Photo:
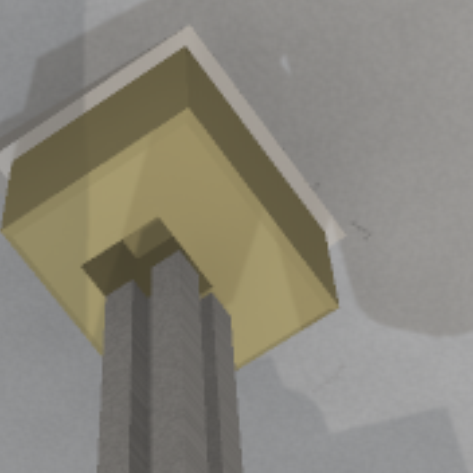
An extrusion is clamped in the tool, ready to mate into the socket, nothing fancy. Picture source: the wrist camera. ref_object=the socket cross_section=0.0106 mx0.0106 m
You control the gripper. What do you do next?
Shift the extrusion 2 mm left and 3 mm toward the camera. Then guide it straight in.
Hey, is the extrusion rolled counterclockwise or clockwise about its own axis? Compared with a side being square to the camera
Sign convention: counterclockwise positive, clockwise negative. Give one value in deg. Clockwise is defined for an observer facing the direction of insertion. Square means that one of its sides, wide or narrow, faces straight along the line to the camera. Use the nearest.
34
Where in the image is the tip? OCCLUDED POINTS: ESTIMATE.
[168, 306]
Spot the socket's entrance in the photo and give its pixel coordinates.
[146, 276]
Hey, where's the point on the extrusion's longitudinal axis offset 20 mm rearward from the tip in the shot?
[169, 395]
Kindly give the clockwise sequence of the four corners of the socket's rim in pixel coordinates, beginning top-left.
[80, 266], [158, 216], [213, 286], [135, 335]
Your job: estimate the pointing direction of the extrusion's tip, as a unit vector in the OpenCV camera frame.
[0.05, -0.39, 0.92]
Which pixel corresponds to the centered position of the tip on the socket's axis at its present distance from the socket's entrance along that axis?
[146, 283]
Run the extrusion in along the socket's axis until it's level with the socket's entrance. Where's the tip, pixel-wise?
[168, 299]
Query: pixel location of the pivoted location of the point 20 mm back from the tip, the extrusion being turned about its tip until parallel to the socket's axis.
[169, 395]
